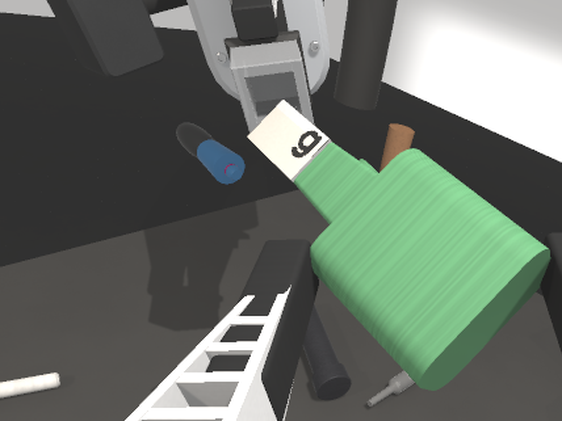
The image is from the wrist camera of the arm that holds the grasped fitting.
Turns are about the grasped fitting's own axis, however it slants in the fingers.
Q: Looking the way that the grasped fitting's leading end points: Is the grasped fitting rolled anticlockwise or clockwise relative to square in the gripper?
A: anticlockwise
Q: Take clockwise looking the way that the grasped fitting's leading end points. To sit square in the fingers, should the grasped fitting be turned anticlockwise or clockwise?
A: clockwise
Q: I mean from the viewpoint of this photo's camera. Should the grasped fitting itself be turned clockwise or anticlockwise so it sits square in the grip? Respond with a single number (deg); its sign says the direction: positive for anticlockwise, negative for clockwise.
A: -20
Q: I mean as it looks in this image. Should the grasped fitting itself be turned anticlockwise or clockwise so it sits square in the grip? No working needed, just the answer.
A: clockwise
